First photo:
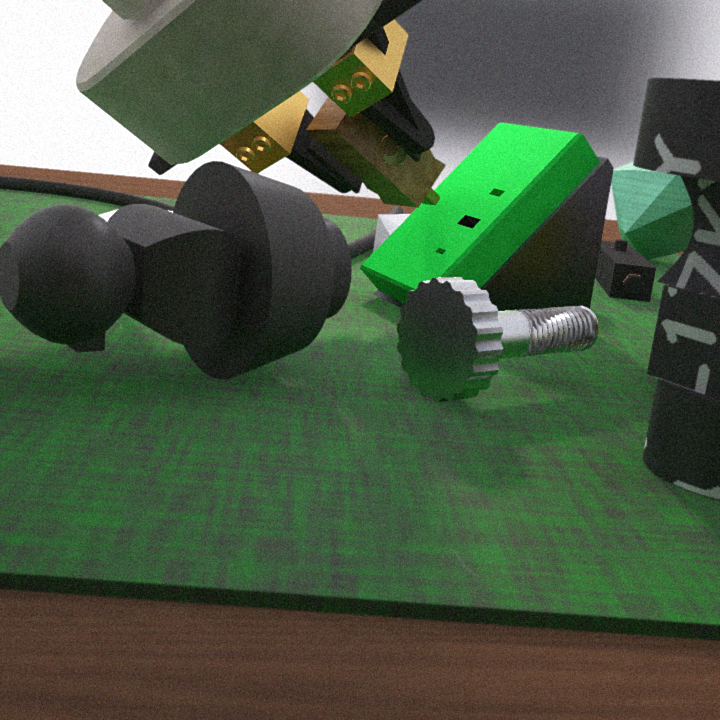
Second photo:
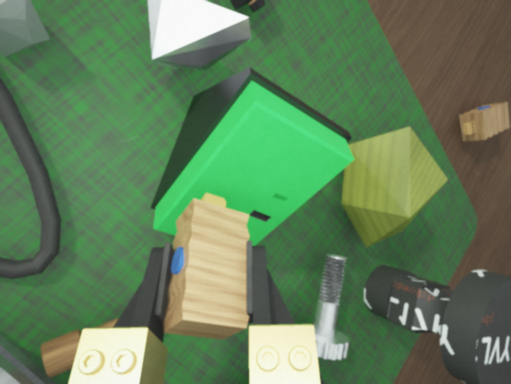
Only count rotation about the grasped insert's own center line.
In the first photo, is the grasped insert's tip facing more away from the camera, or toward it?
Away
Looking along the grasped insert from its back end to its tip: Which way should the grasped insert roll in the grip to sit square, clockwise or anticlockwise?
Anticlockwise
